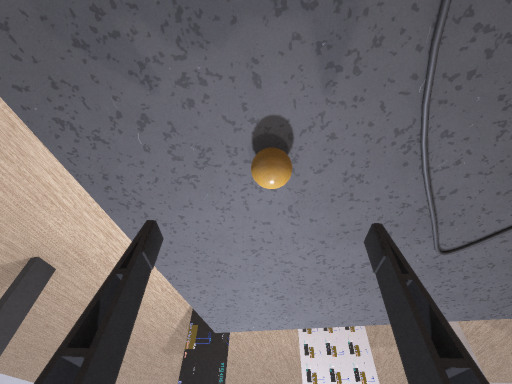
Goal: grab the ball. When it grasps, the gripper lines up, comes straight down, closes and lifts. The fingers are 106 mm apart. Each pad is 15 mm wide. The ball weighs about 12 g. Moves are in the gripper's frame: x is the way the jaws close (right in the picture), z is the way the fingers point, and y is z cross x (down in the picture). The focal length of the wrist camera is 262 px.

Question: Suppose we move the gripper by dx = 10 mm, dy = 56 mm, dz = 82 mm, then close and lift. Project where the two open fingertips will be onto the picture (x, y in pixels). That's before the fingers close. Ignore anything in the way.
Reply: (214, 195) and (334, 196)

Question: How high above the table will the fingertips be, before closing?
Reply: 20 mm

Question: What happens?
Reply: The fingers miss it, and close on air.

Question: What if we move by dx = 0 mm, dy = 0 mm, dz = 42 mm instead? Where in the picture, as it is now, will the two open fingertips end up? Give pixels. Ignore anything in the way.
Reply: (179, 176) and (348, 178)

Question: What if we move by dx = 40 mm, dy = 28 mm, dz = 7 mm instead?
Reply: (240, 250) and (418, 253)

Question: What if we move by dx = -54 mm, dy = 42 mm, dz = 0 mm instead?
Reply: (93, 269) and (260, 273)

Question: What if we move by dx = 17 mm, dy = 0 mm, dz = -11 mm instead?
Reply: (188, 248) and (411, 252)

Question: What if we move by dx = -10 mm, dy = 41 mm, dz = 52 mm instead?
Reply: (180, 209) and (319, 211)

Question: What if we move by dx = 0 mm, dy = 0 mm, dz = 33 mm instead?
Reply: (175, 186) and (352, 188)

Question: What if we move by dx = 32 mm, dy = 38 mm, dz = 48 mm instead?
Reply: (234, 210) and (378, 212)

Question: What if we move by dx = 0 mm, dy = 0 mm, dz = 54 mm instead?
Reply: (183, 165) and (344, 166)
